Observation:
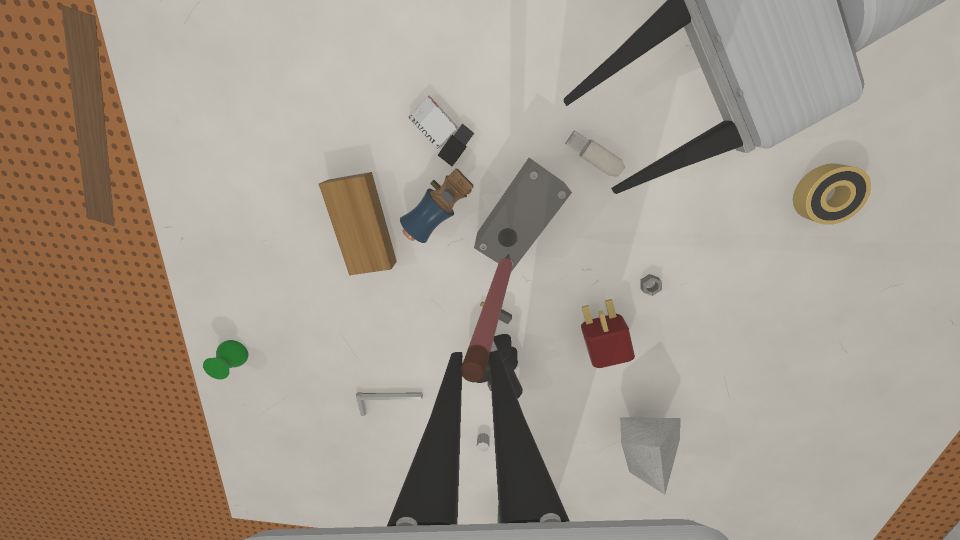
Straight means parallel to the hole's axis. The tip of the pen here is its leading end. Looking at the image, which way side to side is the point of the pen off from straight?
Right
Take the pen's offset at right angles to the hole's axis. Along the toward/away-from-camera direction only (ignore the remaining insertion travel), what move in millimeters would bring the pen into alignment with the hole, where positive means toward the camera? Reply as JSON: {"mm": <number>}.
{"mm": 9.7}
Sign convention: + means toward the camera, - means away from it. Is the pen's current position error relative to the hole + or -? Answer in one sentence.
The error is -.
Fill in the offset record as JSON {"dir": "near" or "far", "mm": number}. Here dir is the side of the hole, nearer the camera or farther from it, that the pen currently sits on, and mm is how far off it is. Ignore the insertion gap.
{"dir": "far", "mm": 9.7}
